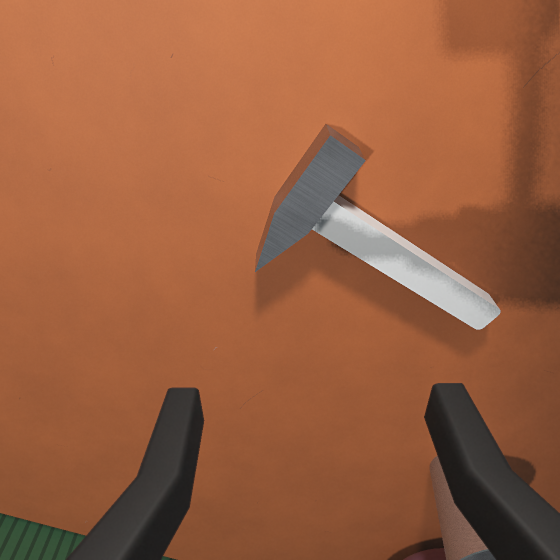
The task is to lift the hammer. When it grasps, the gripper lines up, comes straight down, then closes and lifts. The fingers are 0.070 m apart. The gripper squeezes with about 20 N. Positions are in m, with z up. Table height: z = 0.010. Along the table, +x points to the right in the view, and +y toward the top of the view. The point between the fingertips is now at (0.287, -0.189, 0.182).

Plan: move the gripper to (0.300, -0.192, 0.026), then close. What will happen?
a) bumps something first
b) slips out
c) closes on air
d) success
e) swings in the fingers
d

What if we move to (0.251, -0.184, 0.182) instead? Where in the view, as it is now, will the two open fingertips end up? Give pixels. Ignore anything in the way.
(83, 397) and (314, 393)

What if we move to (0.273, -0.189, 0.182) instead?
(158, 406) and (384, 402)
